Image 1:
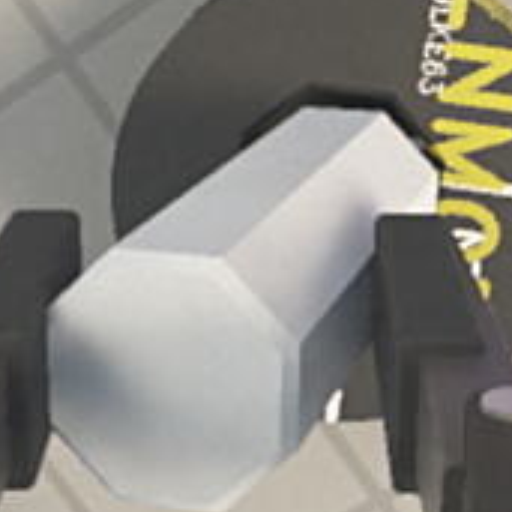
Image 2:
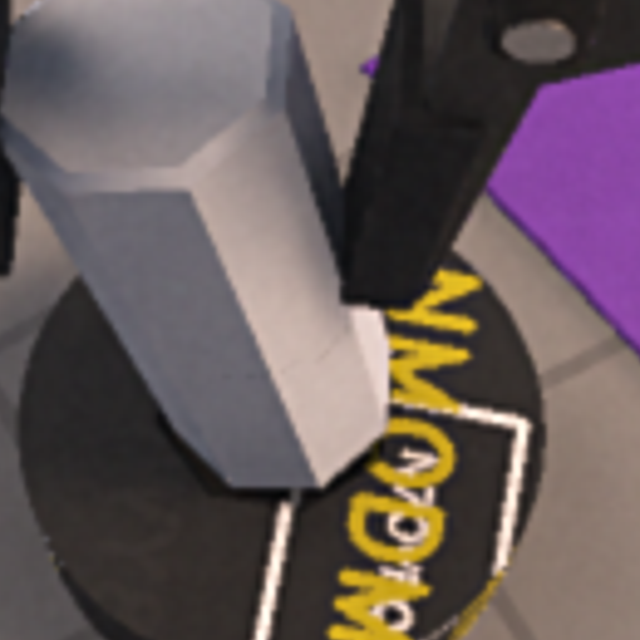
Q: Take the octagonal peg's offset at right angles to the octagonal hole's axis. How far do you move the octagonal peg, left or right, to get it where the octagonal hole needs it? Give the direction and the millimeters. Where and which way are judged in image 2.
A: 0.9 mm left
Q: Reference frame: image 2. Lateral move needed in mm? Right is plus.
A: -0.9 mm
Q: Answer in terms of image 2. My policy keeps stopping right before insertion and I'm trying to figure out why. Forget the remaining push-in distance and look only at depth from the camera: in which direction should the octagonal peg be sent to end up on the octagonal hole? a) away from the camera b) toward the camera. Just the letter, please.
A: a
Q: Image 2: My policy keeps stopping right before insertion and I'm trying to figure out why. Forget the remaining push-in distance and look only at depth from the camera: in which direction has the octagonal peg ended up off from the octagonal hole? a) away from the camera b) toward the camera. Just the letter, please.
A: b
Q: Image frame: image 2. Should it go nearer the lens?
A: No
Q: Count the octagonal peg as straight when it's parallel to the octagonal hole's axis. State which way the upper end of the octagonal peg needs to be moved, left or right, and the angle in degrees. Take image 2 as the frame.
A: Right, 10 degrees
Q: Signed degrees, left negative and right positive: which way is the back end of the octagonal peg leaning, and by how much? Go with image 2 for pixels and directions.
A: -10°
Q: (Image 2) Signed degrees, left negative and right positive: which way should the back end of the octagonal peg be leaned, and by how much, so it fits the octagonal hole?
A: +10°
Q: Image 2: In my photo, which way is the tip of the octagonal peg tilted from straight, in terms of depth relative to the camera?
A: Toward the camera
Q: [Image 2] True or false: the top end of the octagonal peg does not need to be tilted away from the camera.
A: True
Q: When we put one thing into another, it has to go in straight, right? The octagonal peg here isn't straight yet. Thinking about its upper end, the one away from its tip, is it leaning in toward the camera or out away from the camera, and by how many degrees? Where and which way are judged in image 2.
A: Out away from the camera, 2 degrees.
